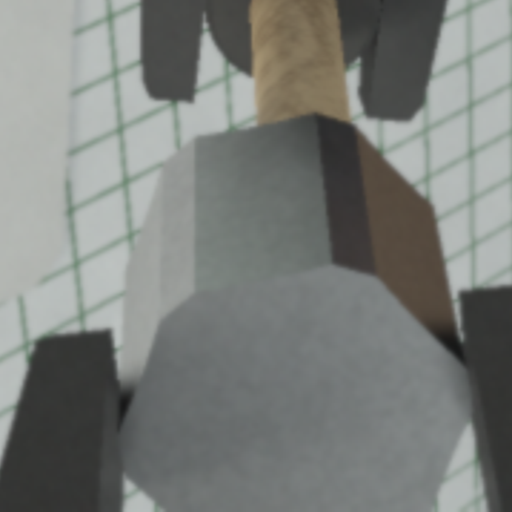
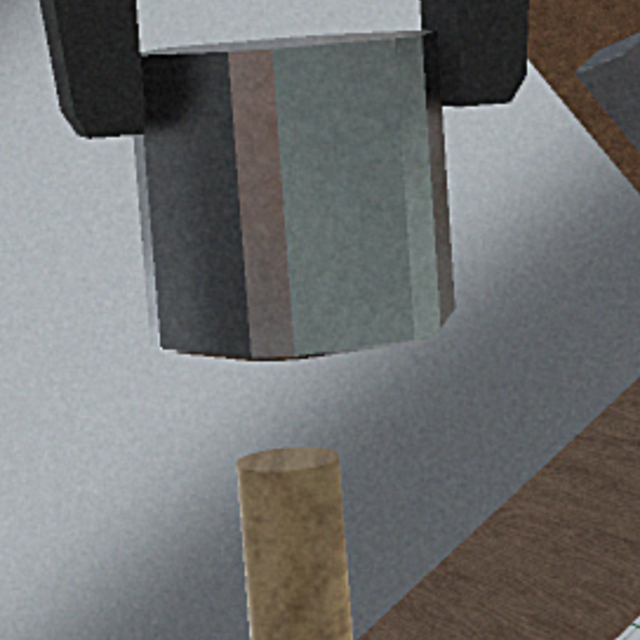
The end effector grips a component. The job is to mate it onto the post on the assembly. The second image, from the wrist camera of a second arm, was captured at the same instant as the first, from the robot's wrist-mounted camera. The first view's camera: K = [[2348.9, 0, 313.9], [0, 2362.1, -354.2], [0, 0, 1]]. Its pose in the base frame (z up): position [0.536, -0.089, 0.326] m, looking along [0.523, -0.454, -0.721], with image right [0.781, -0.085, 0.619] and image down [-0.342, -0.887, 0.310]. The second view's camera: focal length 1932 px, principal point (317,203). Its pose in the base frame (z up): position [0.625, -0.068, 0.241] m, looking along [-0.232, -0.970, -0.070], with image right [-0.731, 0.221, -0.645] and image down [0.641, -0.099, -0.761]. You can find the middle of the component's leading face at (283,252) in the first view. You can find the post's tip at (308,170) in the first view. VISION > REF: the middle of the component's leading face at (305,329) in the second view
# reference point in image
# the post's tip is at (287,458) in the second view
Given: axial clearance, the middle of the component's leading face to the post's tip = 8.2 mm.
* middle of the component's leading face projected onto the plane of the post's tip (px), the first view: (279,188)
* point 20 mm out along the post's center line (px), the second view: (264,155)
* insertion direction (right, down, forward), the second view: [0.07, 0.99, 0.09]
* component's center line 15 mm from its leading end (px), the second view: (288,103)

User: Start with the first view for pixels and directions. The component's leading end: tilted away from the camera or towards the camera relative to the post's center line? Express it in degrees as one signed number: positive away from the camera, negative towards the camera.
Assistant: +1
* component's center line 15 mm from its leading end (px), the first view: (293,384)

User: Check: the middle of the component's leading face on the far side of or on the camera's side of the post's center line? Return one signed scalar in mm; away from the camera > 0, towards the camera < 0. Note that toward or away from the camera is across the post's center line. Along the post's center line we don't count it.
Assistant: +1.2

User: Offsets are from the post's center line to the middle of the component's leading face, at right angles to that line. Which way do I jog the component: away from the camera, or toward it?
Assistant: toward

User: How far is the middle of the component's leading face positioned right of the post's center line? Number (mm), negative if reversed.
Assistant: -2.1

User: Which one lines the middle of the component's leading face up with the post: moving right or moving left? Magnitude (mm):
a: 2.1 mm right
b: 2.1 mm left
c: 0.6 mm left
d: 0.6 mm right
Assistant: a

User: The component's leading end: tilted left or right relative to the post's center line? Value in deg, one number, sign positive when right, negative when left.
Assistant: 0
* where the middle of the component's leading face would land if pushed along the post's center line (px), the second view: (314,451)
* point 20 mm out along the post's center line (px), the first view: (323,337)
